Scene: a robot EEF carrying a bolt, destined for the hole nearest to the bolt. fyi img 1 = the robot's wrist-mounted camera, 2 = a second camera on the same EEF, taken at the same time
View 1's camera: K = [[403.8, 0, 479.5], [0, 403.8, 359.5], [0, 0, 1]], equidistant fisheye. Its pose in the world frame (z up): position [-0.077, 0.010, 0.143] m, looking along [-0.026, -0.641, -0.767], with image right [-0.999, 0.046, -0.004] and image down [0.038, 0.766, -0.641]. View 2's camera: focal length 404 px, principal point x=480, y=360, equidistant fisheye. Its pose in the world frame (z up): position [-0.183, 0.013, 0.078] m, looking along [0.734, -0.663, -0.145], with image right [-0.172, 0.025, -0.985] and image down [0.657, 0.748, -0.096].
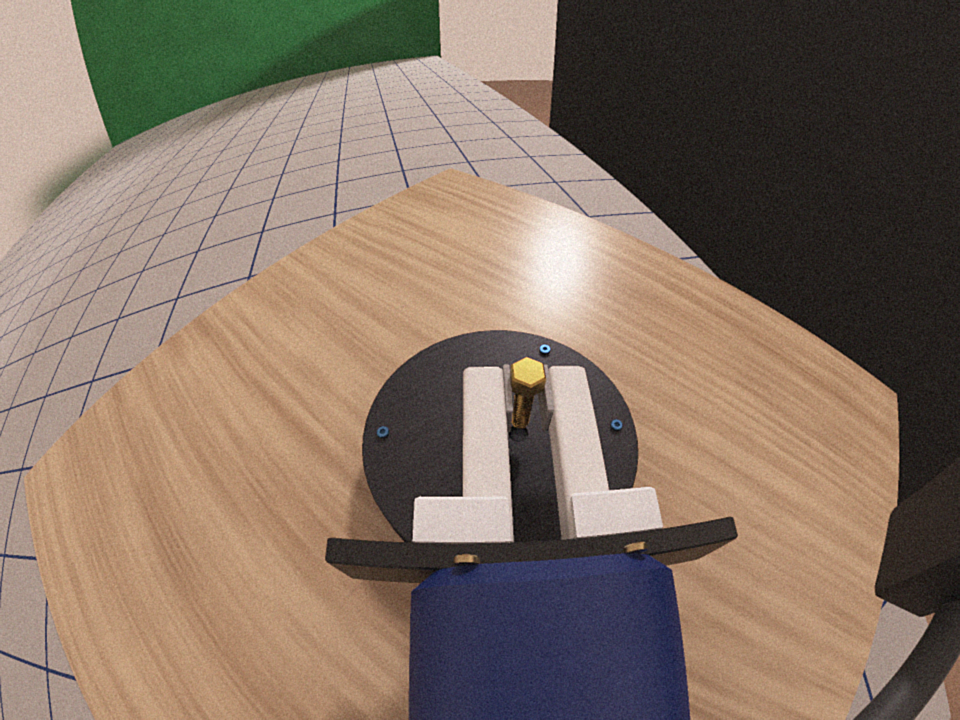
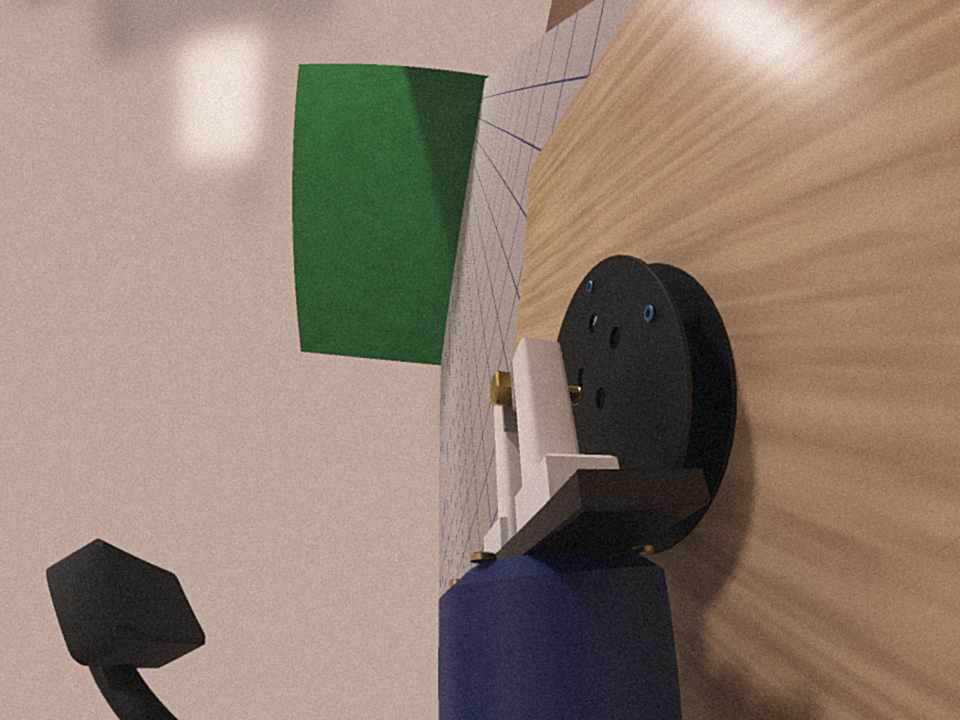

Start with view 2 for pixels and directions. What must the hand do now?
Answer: It's lined up and straight, so slide it straight in.
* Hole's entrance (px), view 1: x=518, y=433
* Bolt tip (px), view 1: x=520, y=421
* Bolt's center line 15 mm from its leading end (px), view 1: x=524, y=394
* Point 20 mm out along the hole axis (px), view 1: x=523, y=400
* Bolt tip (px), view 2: x=577, y=395
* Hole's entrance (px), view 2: x=600, y=398
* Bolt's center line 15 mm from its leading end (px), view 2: x=531, y=391
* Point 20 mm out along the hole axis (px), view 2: x=539, y=393
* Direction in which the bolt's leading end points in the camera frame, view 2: [0.98, 0.11, 0.15]
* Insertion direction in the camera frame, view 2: [0.98, 0.10, 0.14]
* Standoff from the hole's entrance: 8 mm
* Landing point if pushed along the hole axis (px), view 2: x=600, y=397
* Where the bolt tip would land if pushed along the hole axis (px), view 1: x=518, y=432
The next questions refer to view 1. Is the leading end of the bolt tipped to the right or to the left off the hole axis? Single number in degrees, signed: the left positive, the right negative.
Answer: 0.8
